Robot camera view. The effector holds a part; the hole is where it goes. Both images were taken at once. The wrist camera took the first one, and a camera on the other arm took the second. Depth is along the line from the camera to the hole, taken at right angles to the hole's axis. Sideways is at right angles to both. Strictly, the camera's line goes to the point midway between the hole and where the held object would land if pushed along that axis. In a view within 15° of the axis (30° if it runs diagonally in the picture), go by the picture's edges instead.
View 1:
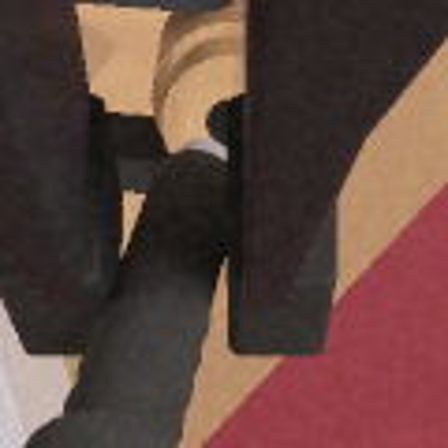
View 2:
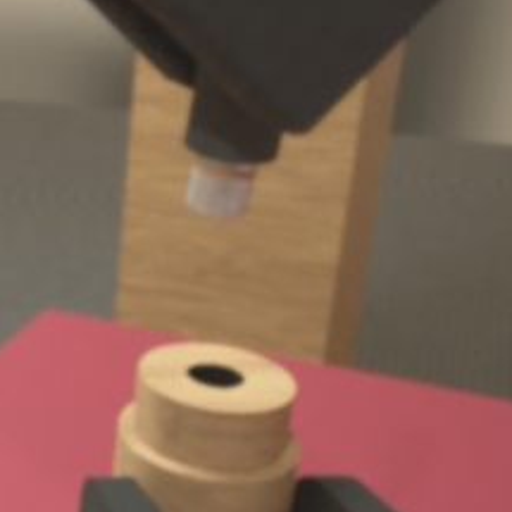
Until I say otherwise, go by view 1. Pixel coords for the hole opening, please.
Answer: (232, 123)
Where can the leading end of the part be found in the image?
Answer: (204, 163)
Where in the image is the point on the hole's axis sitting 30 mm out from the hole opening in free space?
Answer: (231, 239)
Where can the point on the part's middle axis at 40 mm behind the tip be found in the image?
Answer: (135, 382)
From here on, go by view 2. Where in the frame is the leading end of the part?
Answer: (217, 206)
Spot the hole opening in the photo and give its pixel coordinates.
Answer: (215, 375)
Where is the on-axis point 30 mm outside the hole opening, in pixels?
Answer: (252, 101)
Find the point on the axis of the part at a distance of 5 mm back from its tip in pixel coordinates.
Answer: (227, 159)
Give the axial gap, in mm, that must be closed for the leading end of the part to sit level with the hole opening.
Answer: 20 mm
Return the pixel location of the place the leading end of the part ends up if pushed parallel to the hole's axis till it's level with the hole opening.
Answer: (193, 389)
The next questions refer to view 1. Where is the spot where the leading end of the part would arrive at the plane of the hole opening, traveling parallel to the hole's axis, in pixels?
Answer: (207, 91)
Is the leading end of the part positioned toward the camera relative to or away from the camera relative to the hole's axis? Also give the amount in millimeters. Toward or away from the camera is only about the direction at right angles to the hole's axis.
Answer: toward, 4 mm
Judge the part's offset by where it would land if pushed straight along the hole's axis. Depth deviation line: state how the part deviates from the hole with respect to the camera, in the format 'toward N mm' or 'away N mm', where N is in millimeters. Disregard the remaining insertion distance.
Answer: toward 4 mm
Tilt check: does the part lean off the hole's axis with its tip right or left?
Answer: right
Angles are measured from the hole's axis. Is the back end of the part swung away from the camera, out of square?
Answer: Yes
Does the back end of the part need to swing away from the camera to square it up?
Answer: No
